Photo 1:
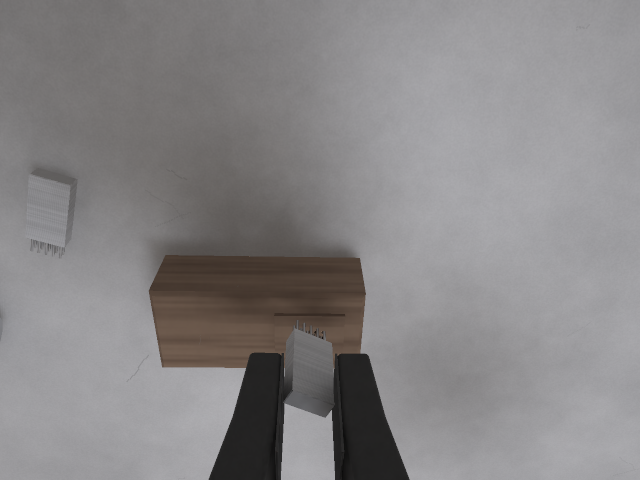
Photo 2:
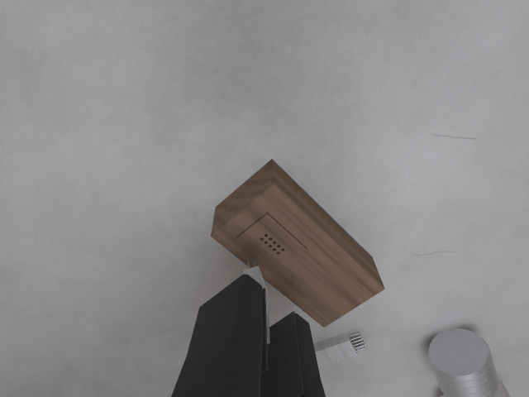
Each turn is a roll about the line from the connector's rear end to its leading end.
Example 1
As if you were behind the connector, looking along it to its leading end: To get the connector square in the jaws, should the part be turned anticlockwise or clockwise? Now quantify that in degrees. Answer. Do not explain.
27 deg anticlockwise
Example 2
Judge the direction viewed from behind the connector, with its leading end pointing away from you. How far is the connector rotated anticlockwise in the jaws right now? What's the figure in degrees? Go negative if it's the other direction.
-27
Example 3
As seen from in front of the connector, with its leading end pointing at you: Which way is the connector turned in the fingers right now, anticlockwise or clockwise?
anticlockwise
